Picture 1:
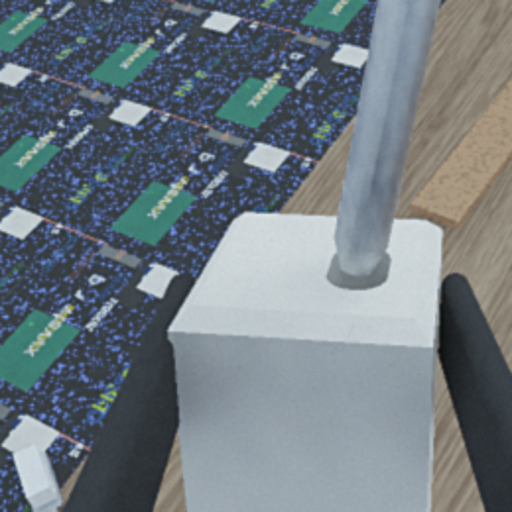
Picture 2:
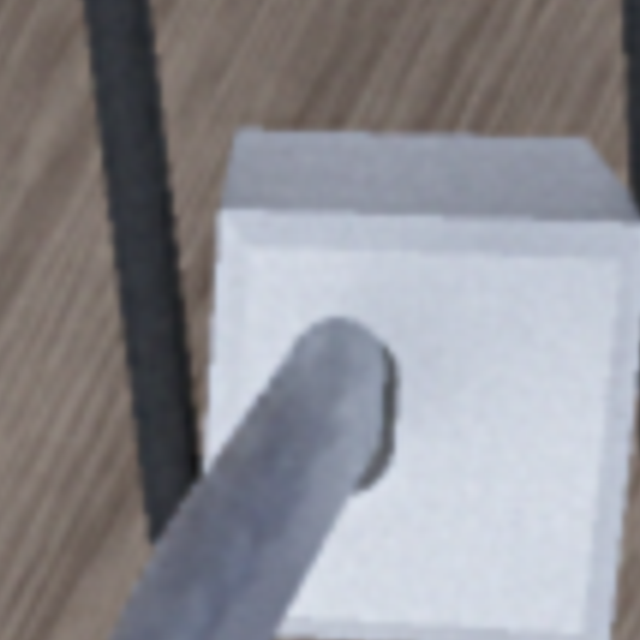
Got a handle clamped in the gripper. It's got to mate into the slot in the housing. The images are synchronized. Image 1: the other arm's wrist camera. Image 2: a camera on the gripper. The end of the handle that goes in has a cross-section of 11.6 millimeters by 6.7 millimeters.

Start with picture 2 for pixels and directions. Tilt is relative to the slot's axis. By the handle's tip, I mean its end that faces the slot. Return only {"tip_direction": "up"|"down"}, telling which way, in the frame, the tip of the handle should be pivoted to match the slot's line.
{"tip_direction": "down"}
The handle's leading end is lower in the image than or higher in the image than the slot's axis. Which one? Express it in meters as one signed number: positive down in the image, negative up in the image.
-0.0030
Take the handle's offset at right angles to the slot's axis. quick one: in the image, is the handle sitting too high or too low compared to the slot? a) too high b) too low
a
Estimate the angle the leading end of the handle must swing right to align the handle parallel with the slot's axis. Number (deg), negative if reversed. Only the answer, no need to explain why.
-10
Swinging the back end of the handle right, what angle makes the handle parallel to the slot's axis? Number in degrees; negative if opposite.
+10
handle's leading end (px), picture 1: [356, 264]
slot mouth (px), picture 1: [359, 267]
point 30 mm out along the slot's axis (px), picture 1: [359, 32]
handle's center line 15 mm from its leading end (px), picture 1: [379, 149]
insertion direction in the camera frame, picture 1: [0.02, 0.90, 0.43]
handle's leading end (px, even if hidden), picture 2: [346, 379]
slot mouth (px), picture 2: [343, 414]
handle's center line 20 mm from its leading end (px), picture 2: [295, 462]
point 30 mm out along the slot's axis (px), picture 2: [349, 512]
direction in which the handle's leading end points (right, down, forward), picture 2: [0.36, -0.37, 0.86]
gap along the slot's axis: 0.0019 m
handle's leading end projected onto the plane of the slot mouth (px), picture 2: [345, 374]
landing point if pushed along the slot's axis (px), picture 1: [356, 278]
